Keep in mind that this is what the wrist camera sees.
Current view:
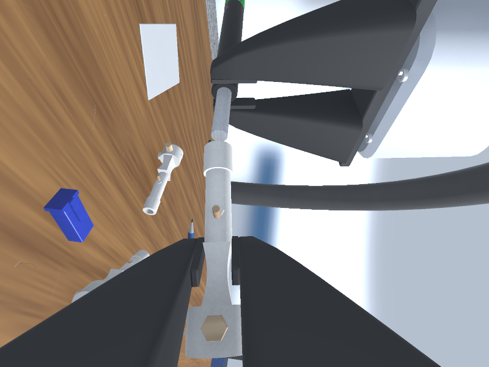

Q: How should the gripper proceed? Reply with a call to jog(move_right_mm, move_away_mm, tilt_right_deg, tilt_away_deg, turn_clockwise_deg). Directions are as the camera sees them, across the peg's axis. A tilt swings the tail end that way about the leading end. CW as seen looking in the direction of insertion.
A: jog(-0.2, -1.9, -6, -9, 0)
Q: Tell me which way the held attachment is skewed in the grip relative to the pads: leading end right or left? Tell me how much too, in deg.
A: 0°
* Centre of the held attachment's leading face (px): (218, 147)
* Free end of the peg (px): (219, 135)
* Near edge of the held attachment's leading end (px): (219, 140)
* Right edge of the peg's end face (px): (227, 137)
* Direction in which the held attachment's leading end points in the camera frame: [-0.04, -0.91, 0.42]
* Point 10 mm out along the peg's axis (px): (216, 155)
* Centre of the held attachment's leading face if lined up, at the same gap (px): (218, 144)
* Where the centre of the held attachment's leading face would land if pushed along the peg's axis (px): (219, 139)
